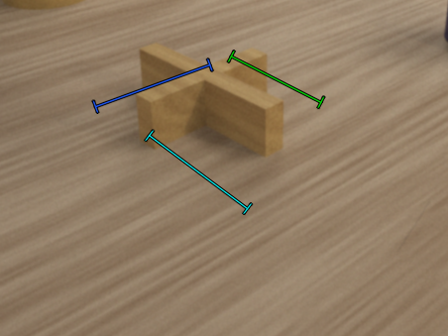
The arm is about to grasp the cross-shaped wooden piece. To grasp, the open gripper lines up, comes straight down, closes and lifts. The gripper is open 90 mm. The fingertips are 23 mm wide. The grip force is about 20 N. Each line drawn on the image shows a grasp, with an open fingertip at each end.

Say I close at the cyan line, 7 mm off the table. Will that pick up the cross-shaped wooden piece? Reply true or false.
false
